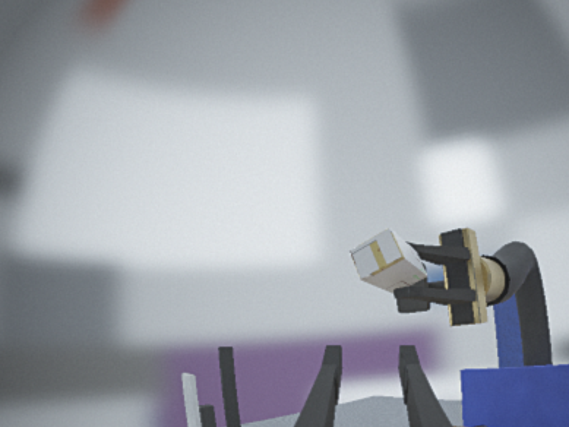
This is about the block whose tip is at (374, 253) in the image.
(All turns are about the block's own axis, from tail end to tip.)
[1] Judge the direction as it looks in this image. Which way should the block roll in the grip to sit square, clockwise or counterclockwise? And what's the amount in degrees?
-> Clockwise, 19 deg
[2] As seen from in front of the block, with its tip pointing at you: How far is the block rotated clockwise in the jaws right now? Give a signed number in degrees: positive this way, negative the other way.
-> -19
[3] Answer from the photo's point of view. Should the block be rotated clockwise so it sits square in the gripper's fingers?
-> Yes
